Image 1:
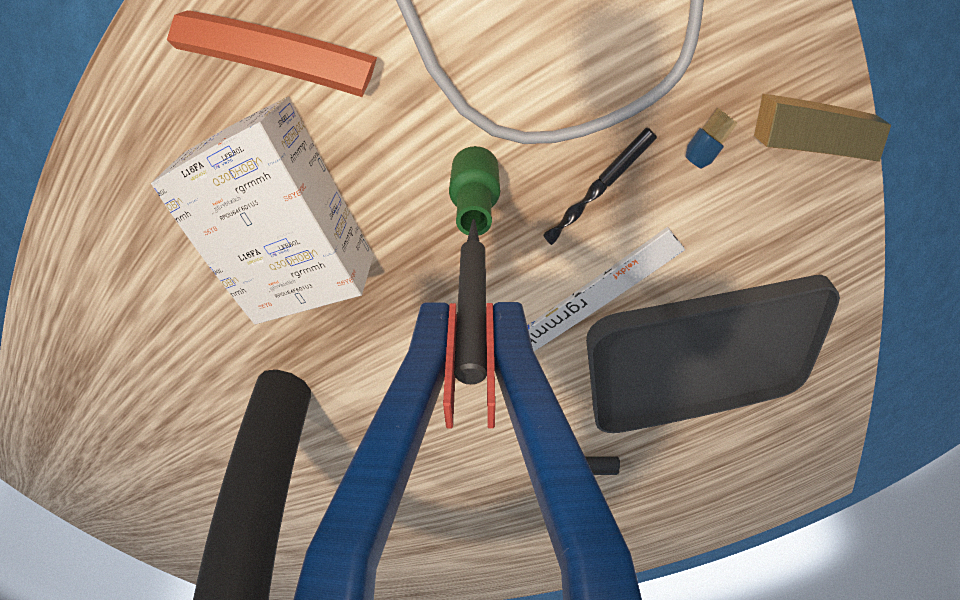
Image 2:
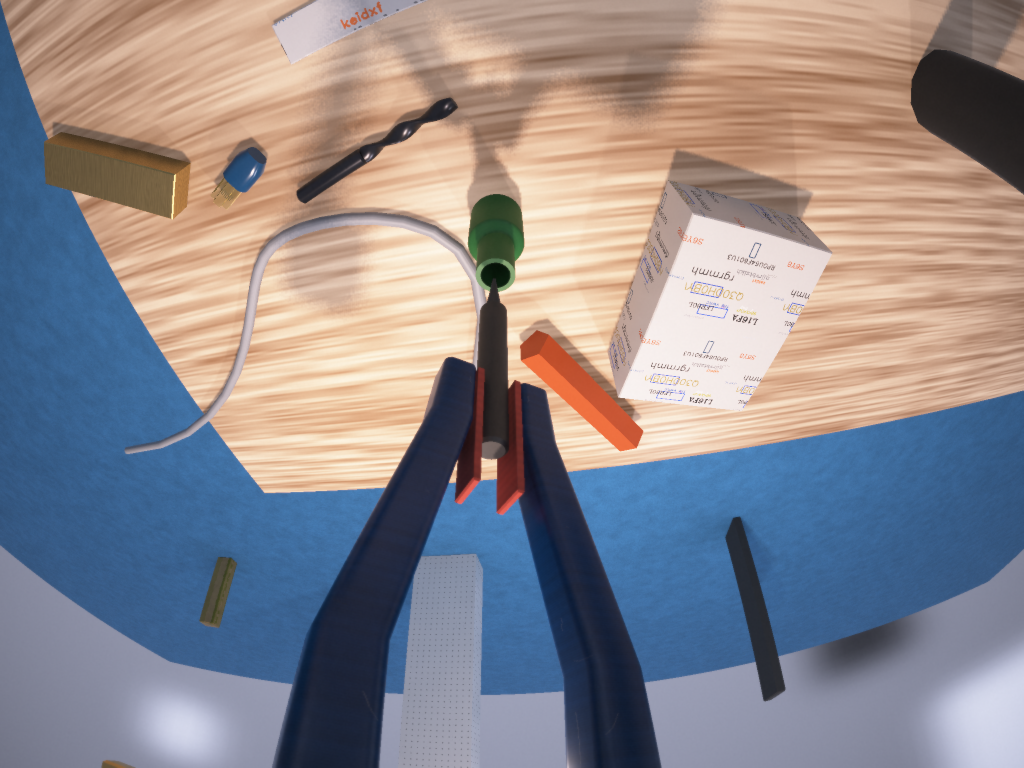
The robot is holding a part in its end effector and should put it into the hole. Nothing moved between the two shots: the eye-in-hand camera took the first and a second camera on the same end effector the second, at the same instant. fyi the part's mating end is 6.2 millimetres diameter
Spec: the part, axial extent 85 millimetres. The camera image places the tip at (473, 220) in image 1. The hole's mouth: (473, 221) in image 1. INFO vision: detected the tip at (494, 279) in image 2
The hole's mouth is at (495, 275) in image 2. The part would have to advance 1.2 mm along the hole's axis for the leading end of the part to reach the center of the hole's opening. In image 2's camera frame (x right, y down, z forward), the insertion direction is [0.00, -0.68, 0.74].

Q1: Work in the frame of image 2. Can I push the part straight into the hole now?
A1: Yes. It's lined up and straight, so guide it straight in.
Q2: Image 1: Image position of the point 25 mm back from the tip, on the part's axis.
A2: (472, 254)
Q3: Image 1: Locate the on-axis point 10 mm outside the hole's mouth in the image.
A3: (473, 234)
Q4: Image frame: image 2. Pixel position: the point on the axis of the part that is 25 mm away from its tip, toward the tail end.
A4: (493, 317)
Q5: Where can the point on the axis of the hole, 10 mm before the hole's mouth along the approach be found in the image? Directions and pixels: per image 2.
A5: (495, 289)
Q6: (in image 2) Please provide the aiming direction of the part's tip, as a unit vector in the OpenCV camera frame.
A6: [0.00, -0.68, 0.74]
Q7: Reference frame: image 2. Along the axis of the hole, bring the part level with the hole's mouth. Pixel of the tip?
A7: (494, 278)
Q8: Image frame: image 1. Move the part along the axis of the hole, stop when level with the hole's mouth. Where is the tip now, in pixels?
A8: (473, 218)
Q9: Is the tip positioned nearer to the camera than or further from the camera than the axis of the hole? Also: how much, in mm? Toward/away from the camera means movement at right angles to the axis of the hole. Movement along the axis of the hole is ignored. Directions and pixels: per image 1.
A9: 1.3 mm nearer
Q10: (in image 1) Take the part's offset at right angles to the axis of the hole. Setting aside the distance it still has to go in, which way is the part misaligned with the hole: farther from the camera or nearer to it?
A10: Nearer
